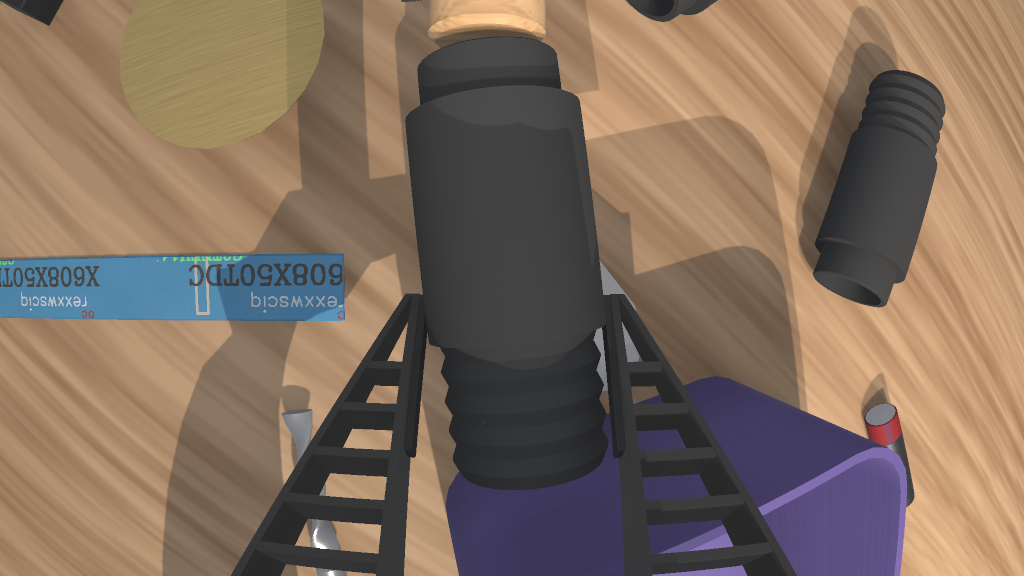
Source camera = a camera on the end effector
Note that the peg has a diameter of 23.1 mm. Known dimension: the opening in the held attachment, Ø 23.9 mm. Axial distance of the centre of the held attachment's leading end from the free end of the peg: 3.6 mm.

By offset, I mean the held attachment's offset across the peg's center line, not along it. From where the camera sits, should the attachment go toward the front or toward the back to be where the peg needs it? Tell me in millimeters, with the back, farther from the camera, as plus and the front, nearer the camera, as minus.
-3.0 mm

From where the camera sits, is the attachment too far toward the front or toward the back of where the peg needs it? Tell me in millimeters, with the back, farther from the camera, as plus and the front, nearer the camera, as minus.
+3.0 mm

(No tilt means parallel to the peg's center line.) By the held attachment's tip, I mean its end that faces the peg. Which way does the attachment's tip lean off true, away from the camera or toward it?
Away

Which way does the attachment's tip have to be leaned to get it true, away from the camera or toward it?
Toward

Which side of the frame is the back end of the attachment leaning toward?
Right

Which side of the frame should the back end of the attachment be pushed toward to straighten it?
Left
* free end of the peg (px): (486, 41)
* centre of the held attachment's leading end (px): (487, 63)
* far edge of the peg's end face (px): (486, 56)
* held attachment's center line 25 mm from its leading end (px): (500, 184)
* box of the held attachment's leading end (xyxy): [417, 35, 556, 85]
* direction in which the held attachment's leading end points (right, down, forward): [-0.11, -0.99, -0.05]
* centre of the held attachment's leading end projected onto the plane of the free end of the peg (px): (487, 46)
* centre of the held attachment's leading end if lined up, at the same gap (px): (486, 58)
